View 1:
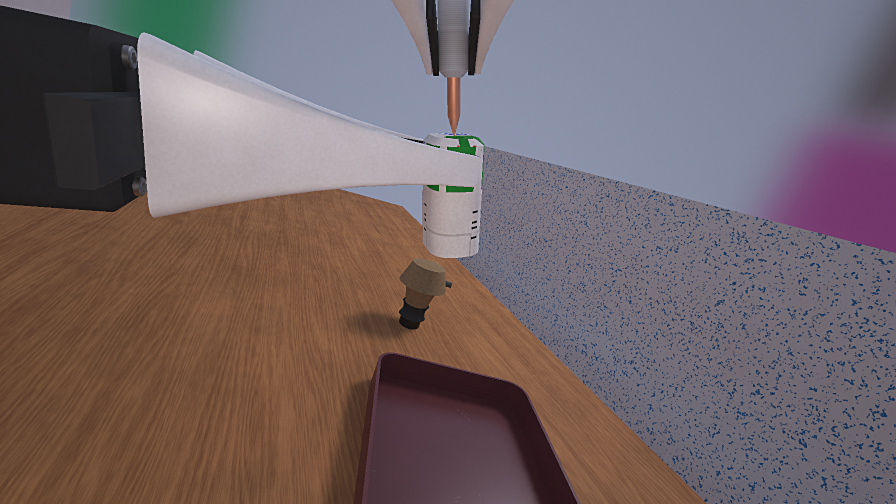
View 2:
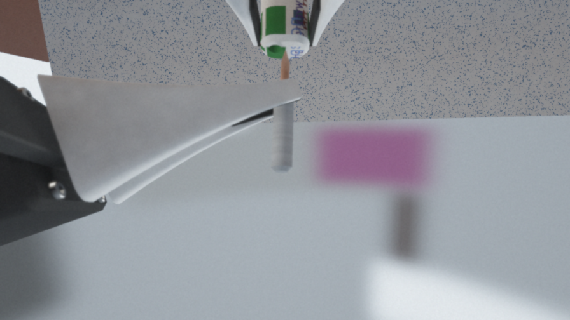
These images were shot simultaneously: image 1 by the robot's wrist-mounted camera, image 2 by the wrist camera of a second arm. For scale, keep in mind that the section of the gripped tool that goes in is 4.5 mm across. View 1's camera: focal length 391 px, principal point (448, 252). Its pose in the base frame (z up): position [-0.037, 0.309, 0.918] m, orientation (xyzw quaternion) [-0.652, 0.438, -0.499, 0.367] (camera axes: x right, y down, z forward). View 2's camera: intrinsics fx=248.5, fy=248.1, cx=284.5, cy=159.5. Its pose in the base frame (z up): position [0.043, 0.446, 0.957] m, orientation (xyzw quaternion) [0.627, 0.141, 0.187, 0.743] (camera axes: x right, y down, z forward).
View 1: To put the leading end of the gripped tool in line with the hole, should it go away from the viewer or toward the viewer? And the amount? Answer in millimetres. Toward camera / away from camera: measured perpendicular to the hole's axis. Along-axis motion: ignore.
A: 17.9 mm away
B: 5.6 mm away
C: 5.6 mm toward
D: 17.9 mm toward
C
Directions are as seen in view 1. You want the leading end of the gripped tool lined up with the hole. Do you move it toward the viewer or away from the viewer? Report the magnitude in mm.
5.6 mm toward
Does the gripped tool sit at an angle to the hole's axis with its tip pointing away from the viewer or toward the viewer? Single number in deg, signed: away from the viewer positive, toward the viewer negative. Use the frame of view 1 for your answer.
3
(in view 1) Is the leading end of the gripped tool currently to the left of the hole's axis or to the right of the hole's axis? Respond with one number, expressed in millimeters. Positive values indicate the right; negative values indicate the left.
-0.1
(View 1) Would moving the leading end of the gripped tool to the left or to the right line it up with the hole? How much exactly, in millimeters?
0.1 mm right
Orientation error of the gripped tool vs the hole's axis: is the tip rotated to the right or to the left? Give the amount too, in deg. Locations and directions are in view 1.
2° right
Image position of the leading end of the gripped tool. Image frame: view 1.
(454, 135)
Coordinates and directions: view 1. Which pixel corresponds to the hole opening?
(454, 137)
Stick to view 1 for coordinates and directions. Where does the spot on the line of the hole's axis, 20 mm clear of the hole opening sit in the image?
(456, 72)
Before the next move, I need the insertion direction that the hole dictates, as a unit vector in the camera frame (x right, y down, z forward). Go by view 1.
[-0.03, 0.93, 0.37]
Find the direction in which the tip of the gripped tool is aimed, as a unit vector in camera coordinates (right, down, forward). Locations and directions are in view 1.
[0.01, 0.91, 0.42]
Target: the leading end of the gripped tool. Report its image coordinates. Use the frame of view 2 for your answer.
(285, 51)
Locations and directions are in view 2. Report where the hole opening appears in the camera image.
(275, 48)
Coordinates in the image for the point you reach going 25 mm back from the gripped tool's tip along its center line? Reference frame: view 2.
(284, 96)
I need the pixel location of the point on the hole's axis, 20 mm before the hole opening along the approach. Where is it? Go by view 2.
(275, 86)
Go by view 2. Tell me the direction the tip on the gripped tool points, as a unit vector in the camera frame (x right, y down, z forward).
[0.03, -0.98, 0.21]
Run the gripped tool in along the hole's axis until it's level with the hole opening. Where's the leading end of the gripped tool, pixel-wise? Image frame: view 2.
(285, 51)
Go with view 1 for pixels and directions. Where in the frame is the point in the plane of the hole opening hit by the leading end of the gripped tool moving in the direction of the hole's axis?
(453, 135)
